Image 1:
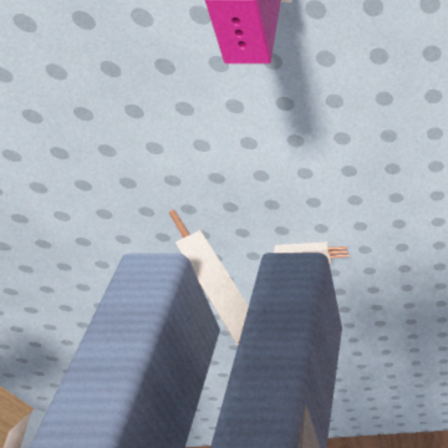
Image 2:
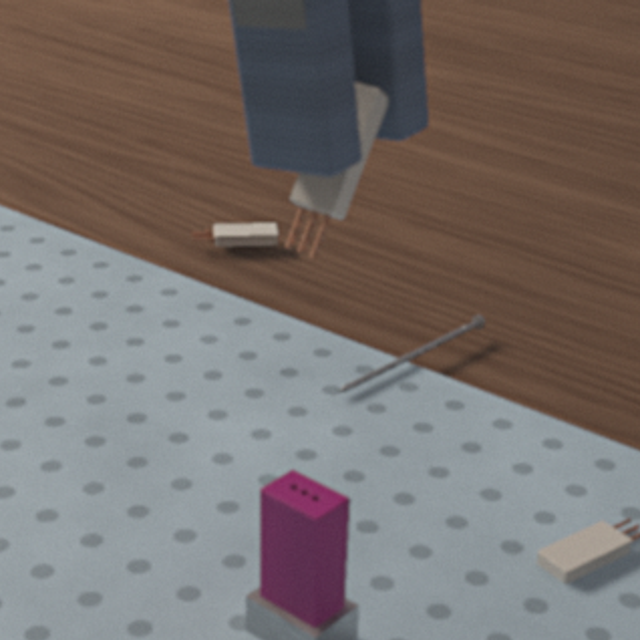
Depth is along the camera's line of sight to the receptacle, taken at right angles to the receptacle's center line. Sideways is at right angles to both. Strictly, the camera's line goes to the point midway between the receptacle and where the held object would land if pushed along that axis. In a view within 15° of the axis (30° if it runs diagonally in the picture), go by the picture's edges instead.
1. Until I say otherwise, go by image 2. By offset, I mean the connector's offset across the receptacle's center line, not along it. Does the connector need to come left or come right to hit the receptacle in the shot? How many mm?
Right, 1.7 mm
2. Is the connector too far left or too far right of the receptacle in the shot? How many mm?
Left, 1.7 mm
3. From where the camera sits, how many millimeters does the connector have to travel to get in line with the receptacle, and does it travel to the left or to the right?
1.7 mm, to the right
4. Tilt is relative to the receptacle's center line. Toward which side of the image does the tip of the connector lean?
Left
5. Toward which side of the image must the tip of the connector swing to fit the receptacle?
Right
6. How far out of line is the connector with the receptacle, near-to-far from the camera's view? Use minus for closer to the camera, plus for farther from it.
-2.1 mm
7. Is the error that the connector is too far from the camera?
No
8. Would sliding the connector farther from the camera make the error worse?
No
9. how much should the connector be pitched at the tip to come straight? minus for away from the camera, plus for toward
-26.7°
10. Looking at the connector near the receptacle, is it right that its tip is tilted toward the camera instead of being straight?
Yes
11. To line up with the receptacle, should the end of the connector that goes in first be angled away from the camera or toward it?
away
